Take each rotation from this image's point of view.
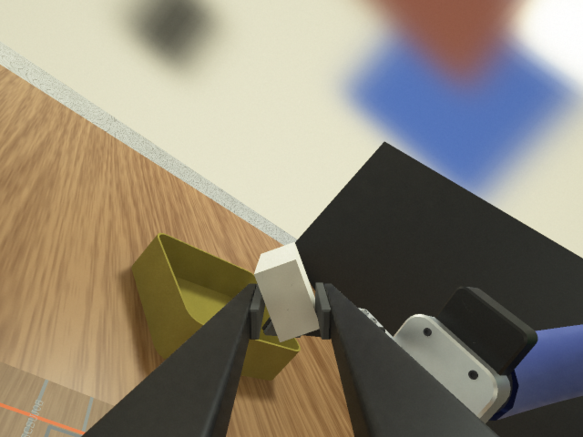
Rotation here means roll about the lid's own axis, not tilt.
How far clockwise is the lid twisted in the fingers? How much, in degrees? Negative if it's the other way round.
-20
